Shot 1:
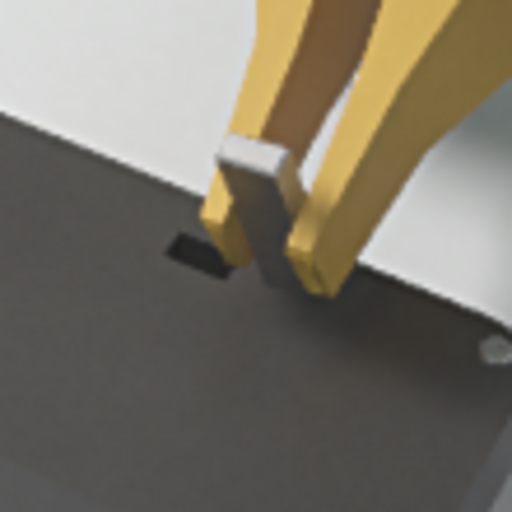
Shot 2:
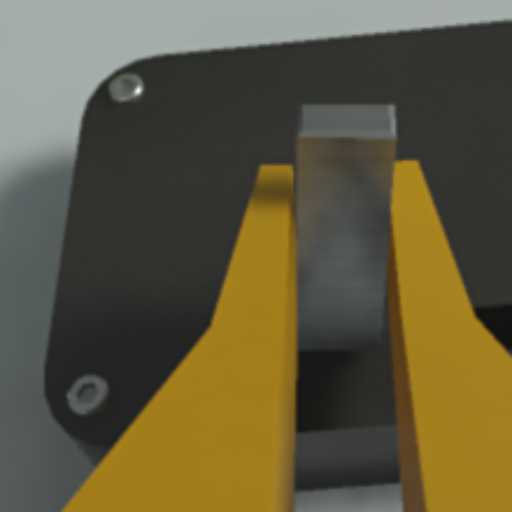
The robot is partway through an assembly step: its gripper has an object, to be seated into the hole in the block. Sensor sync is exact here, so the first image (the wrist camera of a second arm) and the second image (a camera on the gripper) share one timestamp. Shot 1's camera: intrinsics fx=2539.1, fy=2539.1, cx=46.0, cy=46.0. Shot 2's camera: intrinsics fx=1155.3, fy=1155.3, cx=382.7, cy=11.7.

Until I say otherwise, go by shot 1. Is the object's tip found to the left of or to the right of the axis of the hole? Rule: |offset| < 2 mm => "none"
right
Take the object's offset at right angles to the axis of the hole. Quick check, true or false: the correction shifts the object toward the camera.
False
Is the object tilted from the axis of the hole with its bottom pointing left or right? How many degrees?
right, 13°
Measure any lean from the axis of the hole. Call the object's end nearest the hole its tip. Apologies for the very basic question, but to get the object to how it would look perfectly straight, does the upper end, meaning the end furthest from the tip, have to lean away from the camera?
Yes
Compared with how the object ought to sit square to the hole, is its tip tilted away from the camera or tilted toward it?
Away from the camera
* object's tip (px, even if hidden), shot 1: (301, 283)
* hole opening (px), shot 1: (203, 255)
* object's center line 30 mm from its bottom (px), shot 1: (252, 153)
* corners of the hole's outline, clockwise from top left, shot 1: (181, 230), (242, 256), (225, 281), (164, 255)
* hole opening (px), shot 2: (477, 328)
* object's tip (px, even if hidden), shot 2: (338, 335)
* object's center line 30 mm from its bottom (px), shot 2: (346, 120)
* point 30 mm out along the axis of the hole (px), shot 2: (463, 176)
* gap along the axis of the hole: 2.3 mm
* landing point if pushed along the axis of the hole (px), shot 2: (341, 344)
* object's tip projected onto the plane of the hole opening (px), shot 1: (301, 294)
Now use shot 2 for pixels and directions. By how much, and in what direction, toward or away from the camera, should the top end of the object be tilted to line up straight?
11° toward the camera
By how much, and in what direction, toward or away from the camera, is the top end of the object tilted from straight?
11° away from the camera
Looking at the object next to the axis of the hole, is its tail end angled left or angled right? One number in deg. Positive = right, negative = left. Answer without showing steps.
10
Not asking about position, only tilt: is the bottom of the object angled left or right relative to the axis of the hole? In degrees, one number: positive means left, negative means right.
10
